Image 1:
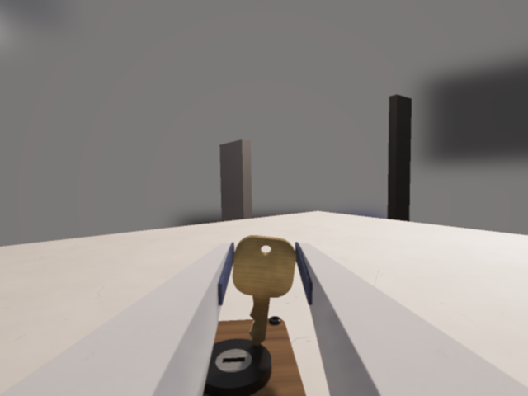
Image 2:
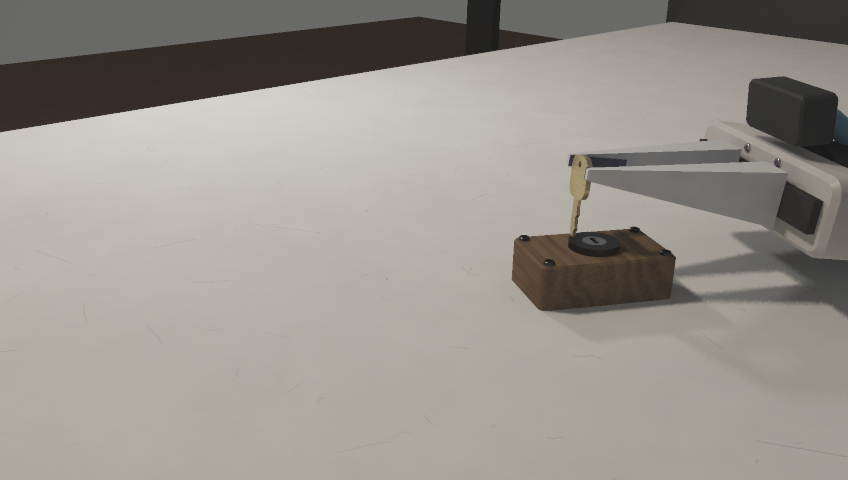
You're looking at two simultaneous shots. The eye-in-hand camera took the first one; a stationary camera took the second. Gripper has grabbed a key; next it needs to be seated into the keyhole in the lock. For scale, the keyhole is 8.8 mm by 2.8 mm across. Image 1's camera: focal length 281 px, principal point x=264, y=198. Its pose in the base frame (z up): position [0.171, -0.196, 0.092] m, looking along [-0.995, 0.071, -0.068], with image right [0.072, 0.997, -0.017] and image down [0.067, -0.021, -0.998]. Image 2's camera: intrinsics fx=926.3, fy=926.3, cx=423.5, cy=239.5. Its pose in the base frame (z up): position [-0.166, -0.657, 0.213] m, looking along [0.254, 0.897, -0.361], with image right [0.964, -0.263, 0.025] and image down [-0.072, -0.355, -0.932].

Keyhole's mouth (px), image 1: x=233, y=360
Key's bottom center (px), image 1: x=255, y=343
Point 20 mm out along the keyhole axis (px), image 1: x=232, y=310
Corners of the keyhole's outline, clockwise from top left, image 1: x=222, y=358, x=245, y=357, x=245, y=361, x=222, y=363
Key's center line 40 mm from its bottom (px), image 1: x=265, y=254
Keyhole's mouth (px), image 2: x=594, y=240
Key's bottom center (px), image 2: x=573, y=235
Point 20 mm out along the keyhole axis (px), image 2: x=597, y=208
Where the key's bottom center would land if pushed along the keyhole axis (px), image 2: x=573, y=236
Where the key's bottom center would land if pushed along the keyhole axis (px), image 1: x=255, y=344

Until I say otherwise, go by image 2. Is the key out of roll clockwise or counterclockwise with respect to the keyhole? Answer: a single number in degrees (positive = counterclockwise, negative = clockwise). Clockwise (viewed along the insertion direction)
-4.2

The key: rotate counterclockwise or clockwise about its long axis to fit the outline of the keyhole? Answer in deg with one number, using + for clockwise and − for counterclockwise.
-4.2

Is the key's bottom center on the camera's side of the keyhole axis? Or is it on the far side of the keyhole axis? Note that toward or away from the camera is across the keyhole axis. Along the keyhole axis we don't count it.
Far side

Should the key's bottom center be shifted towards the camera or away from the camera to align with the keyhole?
Towards

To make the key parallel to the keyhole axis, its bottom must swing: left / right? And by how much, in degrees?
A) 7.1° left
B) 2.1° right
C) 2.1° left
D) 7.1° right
B

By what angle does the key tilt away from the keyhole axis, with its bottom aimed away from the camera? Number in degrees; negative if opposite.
-8.6
